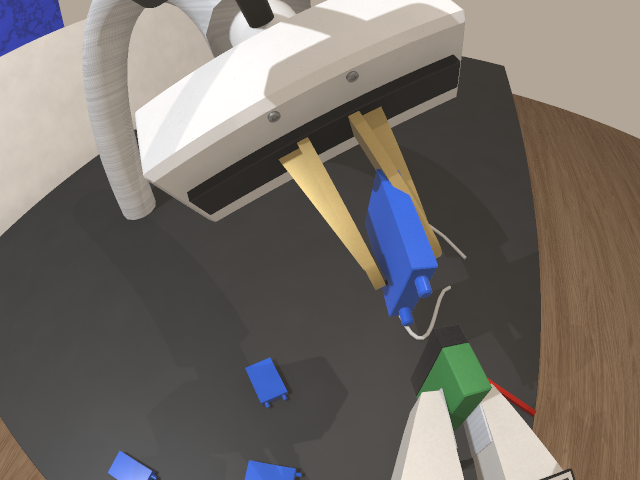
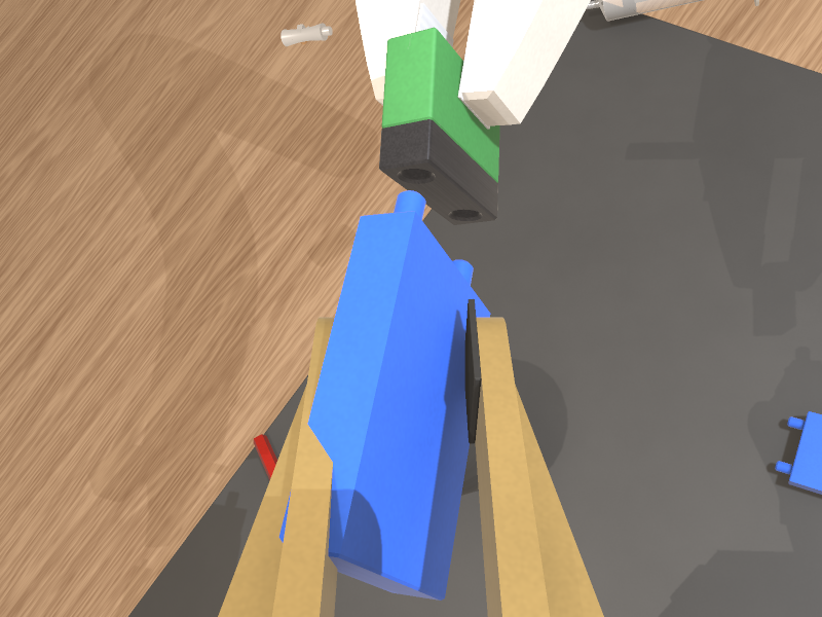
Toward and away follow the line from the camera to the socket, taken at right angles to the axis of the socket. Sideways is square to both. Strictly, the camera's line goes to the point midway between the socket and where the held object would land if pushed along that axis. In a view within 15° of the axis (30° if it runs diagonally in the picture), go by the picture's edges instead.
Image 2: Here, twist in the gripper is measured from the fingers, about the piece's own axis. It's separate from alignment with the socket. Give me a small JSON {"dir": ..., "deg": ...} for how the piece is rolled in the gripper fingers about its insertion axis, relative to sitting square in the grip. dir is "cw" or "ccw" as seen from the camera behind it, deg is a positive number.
{"dir": "ccw", "deg": 25}
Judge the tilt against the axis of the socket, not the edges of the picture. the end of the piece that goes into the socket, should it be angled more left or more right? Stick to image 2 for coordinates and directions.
left
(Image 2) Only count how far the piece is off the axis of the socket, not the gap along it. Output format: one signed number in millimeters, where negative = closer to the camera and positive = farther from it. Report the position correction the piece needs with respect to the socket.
12.0
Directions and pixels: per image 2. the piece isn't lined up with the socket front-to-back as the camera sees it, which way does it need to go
back, away from the camera
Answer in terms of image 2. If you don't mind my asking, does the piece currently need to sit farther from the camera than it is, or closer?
farther
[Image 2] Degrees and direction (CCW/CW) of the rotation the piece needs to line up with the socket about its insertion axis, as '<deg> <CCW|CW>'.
2 CCW
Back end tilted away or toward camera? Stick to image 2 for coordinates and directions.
toward
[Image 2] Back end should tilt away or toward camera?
away
